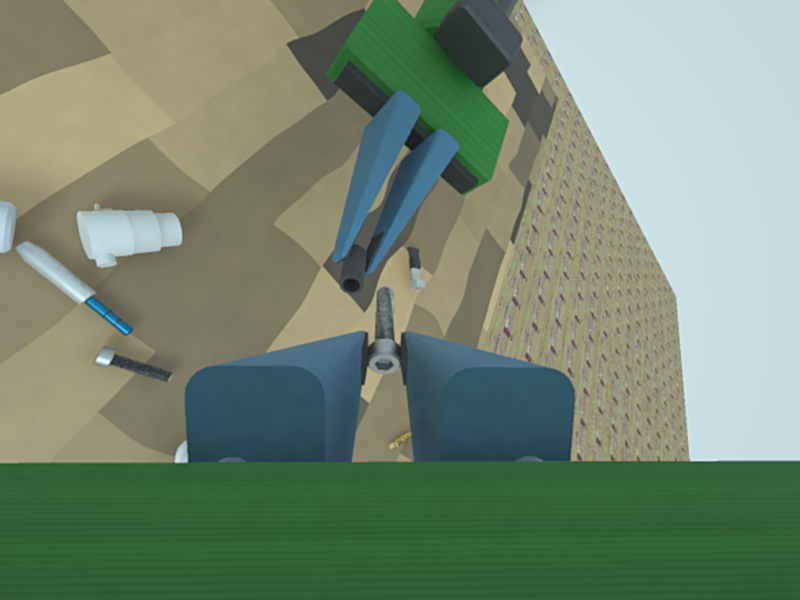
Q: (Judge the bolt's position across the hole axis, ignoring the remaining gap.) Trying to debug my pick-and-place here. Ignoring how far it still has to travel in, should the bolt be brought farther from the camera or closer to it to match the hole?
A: Farther
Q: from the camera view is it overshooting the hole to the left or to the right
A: to the right
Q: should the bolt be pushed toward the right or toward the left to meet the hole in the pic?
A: toward the left
